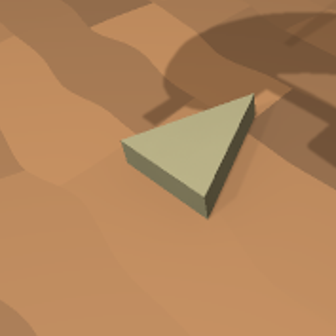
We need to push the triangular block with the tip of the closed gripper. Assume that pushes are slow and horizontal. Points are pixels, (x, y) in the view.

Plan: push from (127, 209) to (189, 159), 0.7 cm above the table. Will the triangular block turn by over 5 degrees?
No
